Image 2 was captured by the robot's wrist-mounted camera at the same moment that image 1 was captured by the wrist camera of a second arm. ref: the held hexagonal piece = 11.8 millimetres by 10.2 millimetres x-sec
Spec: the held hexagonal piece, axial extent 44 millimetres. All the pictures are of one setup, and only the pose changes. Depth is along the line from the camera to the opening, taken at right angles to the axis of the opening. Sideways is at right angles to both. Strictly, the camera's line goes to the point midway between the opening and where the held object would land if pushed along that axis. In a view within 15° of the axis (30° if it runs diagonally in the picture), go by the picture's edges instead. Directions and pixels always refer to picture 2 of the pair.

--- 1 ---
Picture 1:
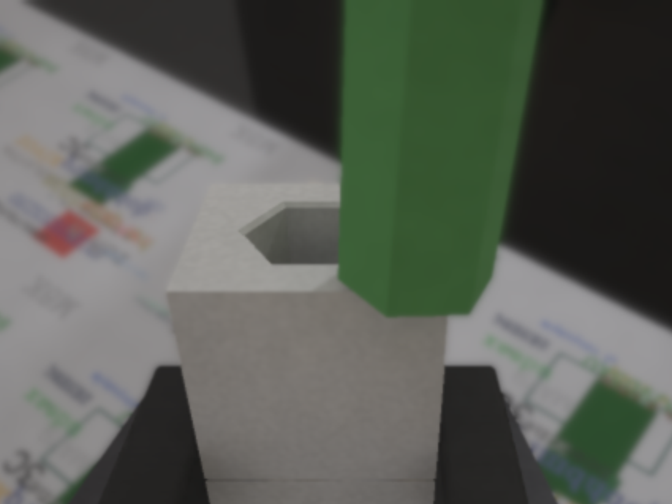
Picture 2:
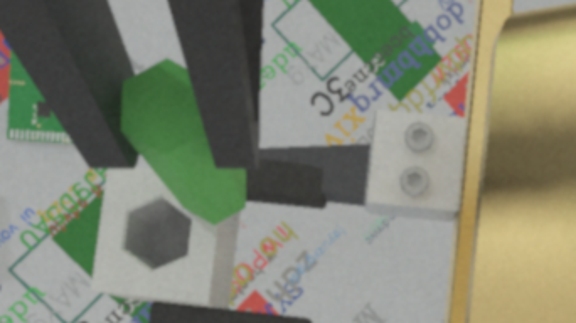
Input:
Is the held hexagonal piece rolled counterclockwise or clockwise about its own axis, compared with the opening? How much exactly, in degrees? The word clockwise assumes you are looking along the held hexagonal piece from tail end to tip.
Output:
7 degrees counterclockwise

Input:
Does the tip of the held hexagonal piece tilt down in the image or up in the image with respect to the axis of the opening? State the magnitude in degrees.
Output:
3 degrees down

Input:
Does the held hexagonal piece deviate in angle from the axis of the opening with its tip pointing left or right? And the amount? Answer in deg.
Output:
0 degrees

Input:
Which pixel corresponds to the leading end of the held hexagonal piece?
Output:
(214, 190)

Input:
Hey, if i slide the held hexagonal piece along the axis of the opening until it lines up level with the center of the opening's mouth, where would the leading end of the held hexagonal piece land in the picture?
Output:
(215, 190)

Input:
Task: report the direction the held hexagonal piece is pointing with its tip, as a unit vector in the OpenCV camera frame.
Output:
[0.01, 0.15, 0.99]

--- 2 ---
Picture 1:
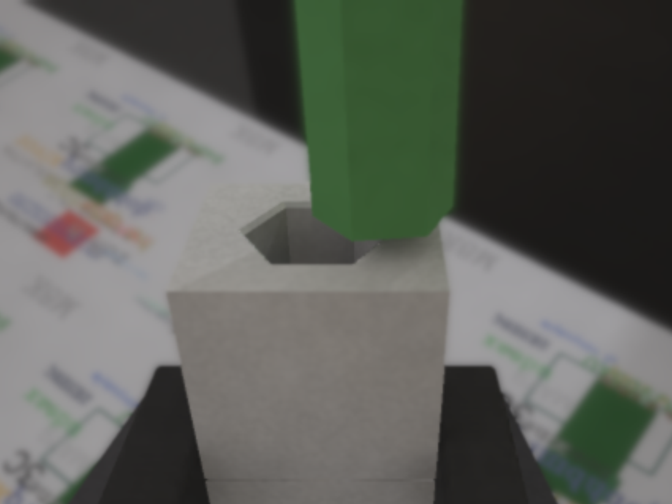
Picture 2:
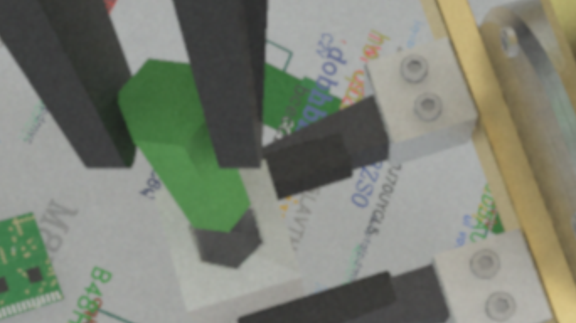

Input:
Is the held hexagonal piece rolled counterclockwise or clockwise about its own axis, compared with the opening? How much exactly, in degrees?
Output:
5 degrees counterclockwise

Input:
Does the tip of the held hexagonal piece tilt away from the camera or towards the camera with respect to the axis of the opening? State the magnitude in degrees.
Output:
1 degree away

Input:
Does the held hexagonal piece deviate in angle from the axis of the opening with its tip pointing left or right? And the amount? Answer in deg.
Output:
2 degrees right

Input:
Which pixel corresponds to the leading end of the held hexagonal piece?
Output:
(215, 199)

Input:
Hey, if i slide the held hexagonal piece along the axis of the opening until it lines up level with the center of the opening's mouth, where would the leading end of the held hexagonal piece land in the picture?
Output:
(216, 202)

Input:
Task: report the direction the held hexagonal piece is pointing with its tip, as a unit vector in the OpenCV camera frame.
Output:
[0.02, 0.19, 0.98]

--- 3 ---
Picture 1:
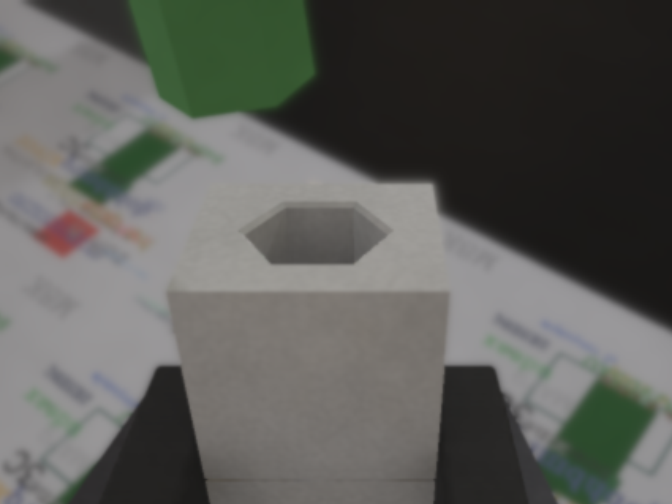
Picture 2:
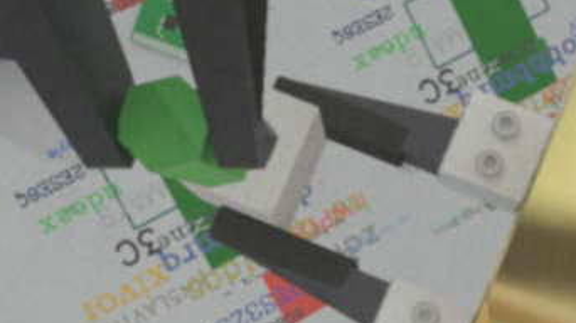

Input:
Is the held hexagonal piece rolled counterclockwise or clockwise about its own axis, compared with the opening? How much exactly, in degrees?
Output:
6 degrees counterclockwise

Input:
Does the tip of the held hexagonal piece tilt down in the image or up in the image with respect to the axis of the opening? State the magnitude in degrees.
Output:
7 degrees up

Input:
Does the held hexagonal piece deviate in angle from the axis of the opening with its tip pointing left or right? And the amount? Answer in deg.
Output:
1 degree left

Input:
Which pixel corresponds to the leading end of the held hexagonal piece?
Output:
(220, 154)

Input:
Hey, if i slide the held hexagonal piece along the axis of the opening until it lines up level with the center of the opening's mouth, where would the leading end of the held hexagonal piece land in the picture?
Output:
(231, 167)

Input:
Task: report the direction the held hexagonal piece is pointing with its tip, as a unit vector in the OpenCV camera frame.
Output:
[0.04, -0.04, 1.00]

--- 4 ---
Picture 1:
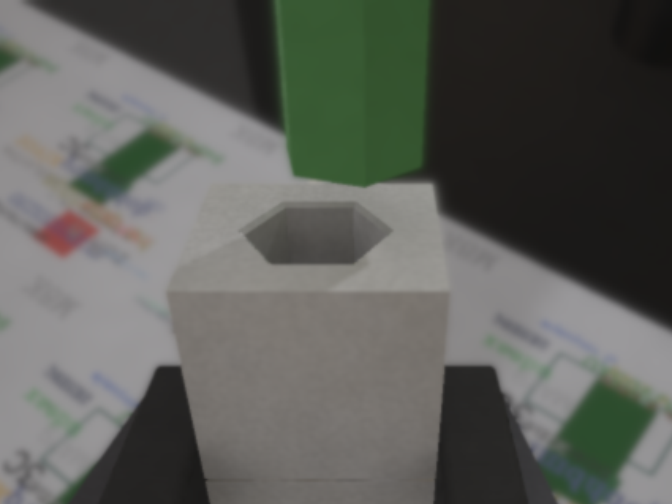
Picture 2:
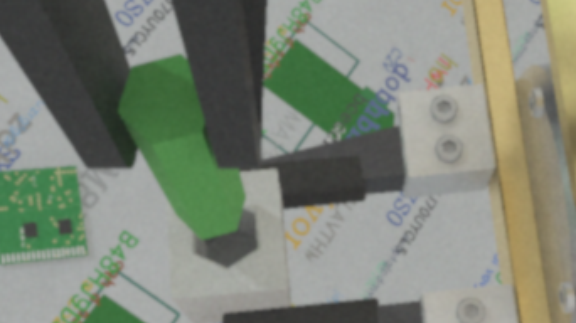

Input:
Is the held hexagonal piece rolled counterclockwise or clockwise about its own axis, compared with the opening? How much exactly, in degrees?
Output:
20 degrees clockwise

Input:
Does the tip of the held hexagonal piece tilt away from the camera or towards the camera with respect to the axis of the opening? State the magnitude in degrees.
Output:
0 degrees

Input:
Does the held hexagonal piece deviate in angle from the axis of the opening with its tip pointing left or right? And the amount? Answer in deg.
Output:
0 degrees

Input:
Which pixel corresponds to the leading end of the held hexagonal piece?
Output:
(211, 206)

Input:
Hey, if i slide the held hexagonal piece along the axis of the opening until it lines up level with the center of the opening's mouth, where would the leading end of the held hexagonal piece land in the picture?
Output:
(215, 215)

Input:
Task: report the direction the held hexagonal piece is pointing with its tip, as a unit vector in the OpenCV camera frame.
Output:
[0.00, 0.23, 0.97]

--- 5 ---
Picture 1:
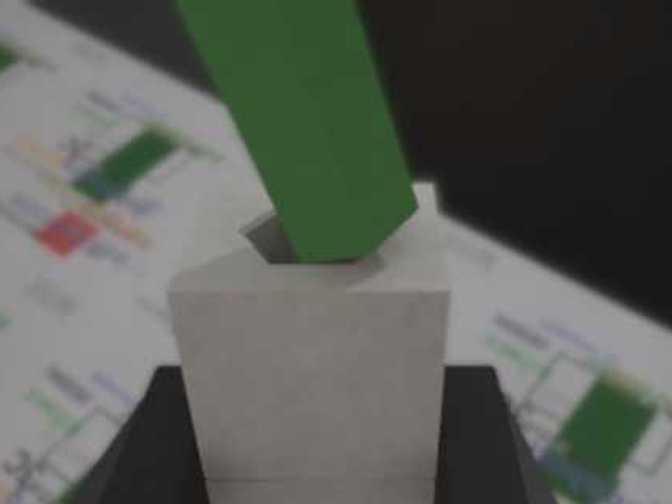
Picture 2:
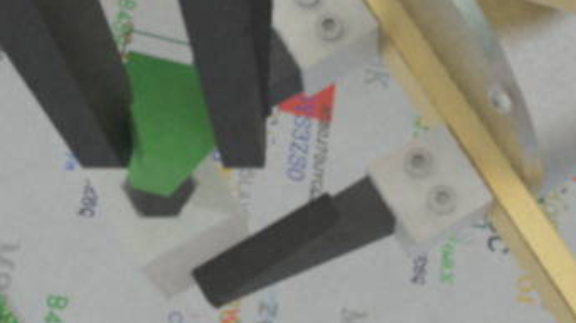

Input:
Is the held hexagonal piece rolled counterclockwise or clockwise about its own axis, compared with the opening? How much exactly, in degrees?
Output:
13 degrees clockwise

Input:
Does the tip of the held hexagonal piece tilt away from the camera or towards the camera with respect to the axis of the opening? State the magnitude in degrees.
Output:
18 degrees away

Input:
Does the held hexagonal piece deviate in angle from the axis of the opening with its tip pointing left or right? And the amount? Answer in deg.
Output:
6 degrees left

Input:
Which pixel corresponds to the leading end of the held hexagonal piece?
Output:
(157, 161)

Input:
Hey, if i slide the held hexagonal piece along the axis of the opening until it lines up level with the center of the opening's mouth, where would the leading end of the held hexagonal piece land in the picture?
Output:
(159, 165)

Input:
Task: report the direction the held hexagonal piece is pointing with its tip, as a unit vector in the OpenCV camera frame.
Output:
[-0.24, 0.01, 0.97]

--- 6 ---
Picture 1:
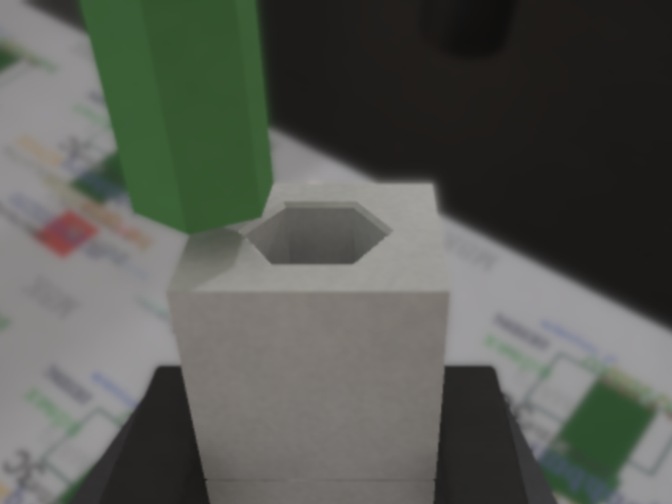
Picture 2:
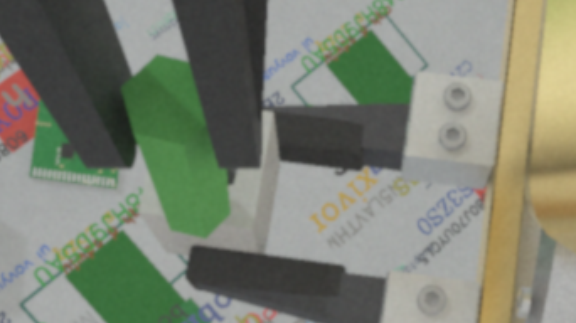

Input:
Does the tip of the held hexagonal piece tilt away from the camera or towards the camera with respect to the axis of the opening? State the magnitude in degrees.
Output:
2 degrees away

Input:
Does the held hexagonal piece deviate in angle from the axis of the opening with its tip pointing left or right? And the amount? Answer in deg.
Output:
3 degrees left

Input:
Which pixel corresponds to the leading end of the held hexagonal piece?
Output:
(195, 205)

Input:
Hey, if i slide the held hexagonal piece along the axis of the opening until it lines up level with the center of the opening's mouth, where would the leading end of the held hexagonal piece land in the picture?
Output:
(198, 210)

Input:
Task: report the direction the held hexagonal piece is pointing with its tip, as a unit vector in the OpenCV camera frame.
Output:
[-0.07, 0.22, 0.97]
